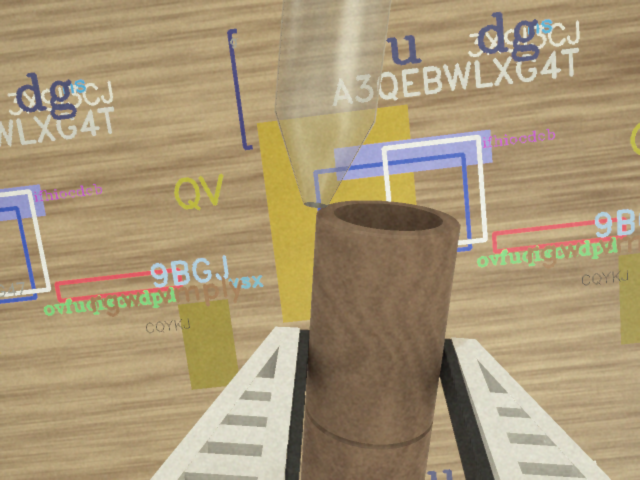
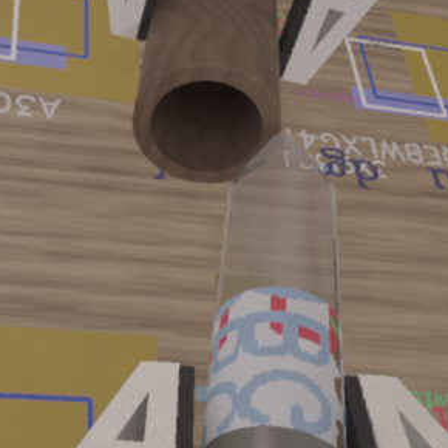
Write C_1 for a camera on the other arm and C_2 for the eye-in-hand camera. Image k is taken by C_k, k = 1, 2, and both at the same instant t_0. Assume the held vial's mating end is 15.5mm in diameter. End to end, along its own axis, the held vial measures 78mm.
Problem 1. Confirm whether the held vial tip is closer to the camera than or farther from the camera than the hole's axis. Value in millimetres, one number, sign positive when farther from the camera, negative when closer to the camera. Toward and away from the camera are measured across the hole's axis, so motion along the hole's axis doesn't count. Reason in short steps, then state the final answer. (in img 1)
Img 1: tip at (315, 205), hole at (387, 215)
Img 2: tip at (283, 142), hole at (206, 128)
Let g be the gap along the axis, d the offset away from img 1's camera, and s the offset to the right in img 1
s ≈ -11.8 mm
In img 1 it looks 0.7 mm out along the axis: 0.97 g + 0.24 d + 0.02 s = 0.7
In img 2 it looks 1.4 mm out along the axis: 0.6 g + 0.77 d - 0.23 s = 1.4
Solving: g = 1.7 mm, d = -3.0 mm
Answer: -3.0
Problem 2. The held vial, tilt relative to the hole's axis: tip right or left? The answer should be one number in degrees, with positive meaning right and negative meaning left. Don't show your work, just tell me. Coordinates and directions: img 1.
-3
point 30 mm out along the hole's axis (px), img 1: (407, 19)
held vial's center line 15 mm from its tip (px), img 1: (325, 109)
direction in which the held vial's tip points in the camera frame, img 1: [-0.10, 0.95, 0.30]
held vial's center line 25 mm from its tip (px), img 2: (279, 253)
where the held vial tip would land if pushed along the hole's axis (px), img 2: (283, 136)
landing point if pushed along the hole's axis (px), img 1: (314, 214)
